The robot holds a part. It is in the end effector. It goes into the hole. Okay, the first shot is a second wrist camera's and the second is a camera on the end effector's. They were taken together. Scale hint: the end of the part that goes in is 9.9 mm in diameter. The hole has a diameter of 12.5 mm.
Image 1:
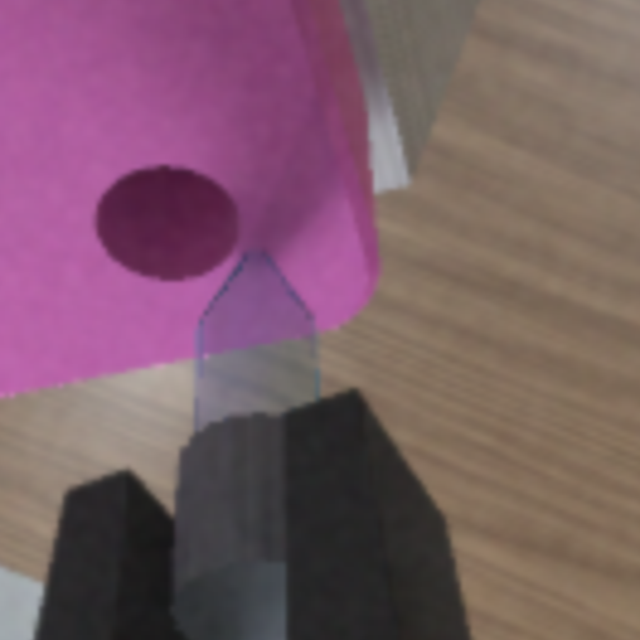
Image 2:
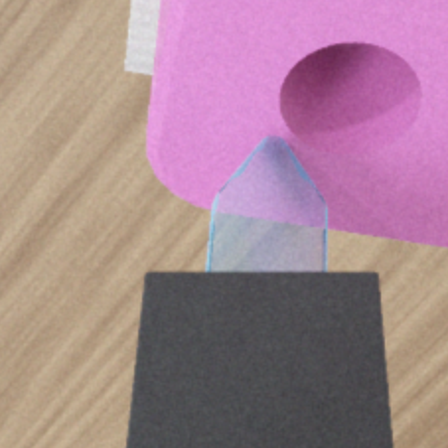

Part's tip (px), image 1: (256, 260)
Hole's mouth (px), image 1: (167, 225)
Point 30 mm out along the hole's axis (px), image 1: (145, 494)
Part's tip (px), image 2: (273, 145)
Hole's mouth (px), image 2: (350, 100)
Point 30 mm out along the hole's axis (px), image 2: (366, 363)
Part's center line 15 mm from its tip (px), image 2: (267, 264)
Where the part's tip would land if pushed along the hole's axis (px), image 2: (273, 144)
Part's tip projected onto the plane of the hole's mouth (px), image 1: (256, 258)
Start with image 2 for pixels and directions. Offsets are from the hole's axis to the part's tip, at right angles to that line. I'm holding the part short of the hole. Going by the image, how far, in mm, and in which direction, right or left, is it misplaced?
6.9 mm, left
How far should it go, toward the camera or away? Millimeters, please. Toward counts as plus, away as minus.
+4.7 mm
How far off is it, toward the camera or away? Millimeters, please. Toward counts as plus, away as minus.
-4.7 mm
